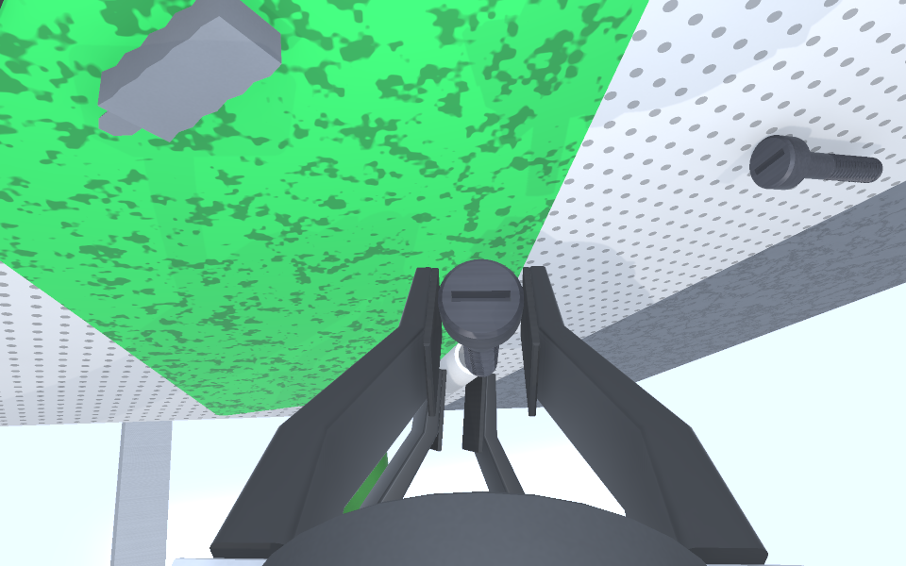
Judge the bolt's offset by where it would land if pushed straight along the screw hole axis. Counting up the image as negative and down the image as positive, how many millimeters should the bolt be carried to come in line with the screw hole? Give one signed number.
-8.3 mm

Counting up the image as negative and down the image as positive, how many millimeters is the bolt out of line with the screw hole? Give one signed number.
+8.3 mm

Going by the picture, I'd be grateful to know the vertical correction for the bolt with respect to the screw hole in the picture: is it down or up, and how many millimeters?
Up, 8.3 mm

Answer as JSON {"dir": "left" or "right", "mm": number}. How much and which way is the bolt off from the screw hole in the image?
{"dir": "left", "mm": 4.4}

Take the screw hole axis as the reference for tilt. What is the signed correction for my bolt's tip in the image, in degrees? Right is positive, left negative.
-19.6°

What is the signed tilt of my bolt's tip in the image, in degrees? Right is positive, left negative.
19.6°
